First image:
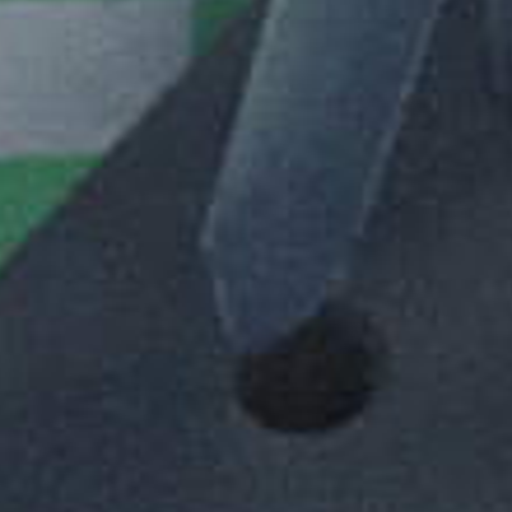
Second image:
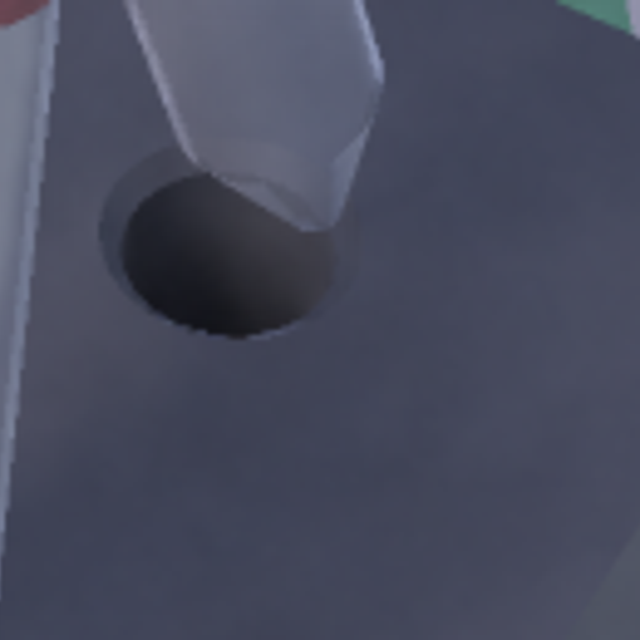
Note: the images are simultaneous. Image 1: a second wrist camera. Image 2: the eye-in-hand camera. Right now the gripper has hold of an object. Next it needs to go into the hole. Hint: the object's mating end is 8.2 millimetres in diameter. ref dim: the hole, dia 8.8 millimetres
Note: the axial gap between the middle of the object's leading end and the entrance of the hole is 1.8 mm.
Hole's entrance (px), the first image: [303, 367]
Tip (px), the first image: [246, 343]
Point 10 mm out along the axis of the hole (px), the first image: [282, 254]
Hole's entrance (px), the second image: [231, 236]
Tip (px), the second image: [317, 211]
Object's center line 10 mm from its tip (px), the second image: [262, 52]
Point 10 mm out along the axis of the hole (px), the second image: [260, 54]
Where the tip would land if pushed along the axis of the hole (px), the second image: [311, 242]
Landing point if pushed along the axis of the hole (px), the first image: [250, 363]

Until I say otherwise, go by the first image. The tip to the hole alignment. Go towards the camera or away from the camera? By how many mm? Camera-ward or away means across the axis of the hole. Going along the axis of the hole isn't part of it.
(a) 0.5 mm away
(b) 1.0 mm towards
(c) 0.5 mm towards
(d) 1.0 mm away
b

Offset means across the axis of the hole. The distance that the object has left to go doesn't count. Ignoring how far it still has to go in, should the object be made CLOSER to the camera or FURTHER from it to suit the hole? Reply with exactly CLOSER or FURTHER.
CLOSER

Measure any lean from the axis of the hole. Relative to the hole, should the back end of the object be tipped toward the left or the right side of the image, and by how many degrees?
Toward the left side, 20 degrees
